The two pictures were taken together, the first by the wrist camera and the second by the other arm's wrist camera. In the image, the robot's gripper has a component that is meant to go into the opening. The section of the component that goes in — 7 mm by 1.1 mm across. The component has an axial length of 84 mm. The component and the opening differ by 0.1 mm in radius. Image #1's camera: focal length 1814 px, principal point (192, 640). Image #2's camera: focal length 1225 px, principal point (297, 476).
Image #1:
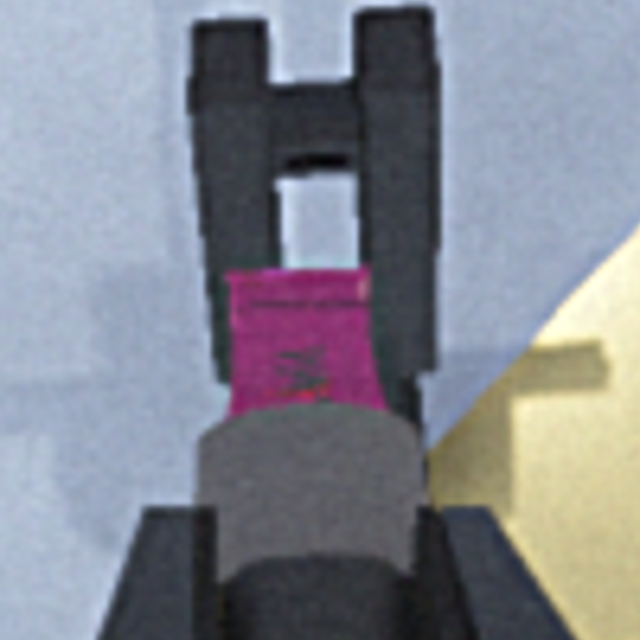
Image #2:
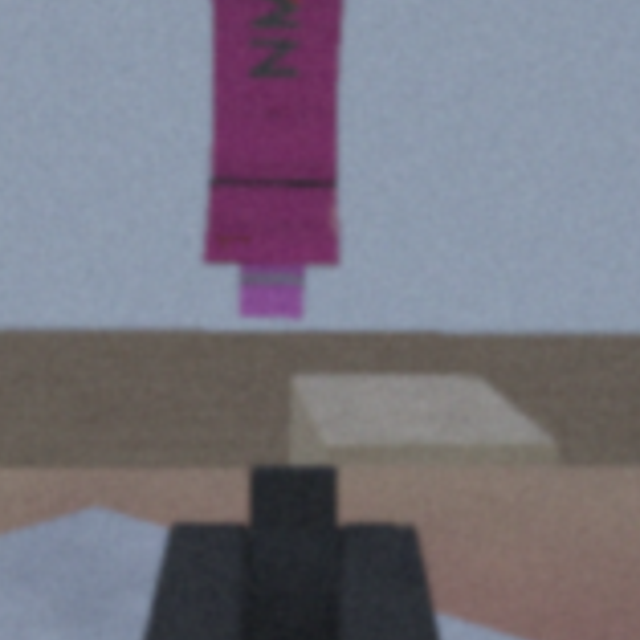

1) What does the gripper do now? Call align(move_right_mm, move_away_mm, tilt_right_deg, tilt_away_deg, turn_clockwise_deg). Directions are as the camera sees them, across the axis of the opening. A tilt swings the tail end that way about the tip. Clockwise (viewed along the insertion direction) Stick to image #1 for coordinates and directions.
align(2.4, -6.5, -1, 0, -1)
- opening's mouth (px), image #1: (316, 160)
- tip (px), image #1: (297, 273)
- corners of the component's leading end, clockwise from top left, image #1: (264, 270), (329, 266), (330, 276), (265, 279)
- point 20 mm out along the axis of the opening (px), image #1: (319, 226)
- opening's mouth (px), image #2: (293, 466)
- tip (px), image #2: (271, 318)
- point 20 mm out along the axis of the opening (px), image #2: (295, 288)
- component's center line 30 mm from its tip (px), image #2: (278, 26)
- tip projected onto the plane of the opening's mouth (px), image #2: (270, 473)
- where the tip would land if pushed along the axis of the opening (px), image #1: (296, 216)
